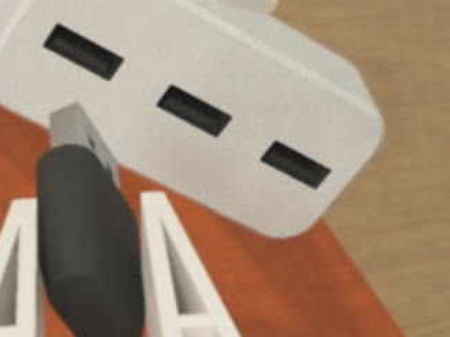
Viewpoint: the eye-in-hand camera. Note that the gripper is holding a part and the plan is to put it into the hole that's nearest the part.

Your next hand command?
Tilt the part's tail end 6 degrees to the near side, pivoting on its tip. Twist it 32 degrees counterclockwise, as seen from its tail end. Move the part 0.8 mm right and 1.0 mm to the near side. Then guide it straight in.

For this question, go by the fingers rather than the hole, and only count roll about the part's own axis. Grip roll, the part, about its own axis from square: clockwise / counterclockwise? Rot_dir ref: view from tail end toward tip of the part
counterclockwise

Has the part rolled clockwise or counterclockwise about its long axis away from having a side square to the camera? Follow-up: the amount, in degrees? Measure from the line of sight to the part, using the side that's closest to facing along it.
24 degrees counterclockwise
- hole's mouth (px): [83, 52]
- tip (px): [83, 137]
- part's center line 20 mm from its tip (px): [90, 236]
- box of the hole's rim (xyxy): [41, 22, 125, 82]
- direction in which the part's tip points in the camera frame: [-0.10, -0.64, 0.77]
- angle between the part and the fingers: 5 degrees
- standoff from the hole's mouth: 23.2 mm
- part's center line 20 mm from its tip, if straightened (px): [89, 223]
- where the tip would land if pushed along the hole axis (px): [79, 58]
